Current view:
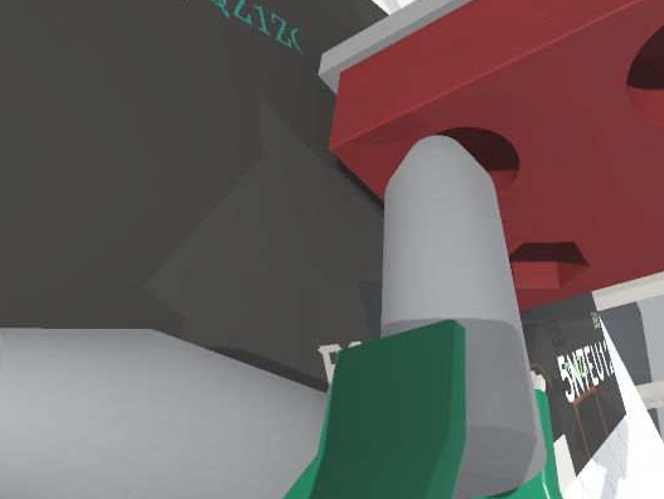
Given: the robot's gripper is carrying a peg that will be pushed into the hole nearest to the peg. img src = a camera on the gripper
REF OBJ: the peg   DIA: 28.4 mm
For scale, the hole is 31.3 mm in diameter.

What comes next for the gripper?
Swing the peg's back end 3 degrees to the left and 10 degrees away from the viewer, pivoting on its leading end. Move the peg 8.1 mm to the right and 6.9 mm away from the viewer. Then slide it straight in.
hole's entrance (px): [465, 168]
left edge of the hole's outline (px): [412, 169]
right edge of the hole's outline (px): [519, 167]
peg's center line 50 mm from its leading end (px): [448, 297]
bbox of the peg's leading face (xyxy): [407, 135, 466, 185]
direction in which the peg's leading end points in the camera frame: [-0.07, -0.72, 0.69]
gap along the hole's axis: 3.9 mm
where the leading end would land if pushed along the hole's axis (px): [437, 151]
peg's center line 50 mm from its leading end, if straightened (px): [436, 320]
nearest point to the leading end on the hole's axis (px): [466, 178]
